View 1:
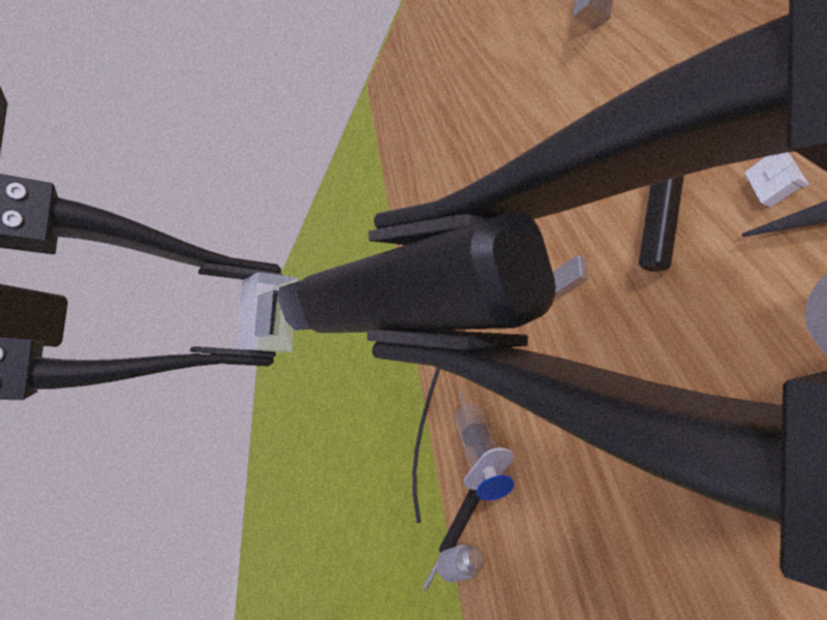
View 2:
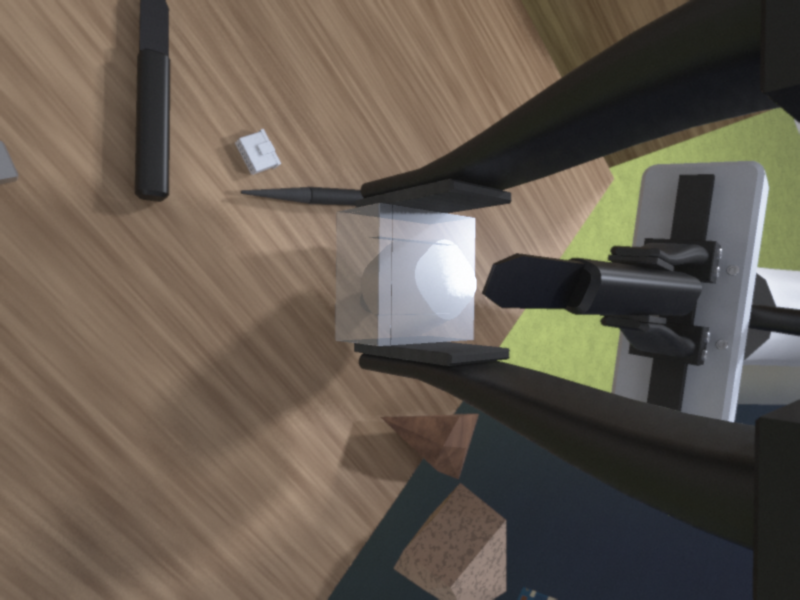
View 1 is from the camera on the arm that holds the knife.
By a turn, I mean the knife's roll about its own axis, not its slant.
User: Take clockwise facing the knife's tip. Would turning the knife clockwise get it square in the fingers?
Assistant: No
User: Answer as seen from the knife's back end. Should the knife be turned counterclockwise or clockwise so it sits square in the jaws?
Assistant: Clockwise
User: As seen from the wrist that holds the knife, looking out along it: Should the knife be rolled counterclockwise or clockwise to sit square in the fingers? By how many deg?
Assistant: Clockwise, 19.6°
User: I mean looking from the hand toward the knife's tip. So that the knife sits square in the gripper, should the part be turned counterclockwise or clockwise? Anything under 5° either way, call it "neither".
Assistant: Clockwise
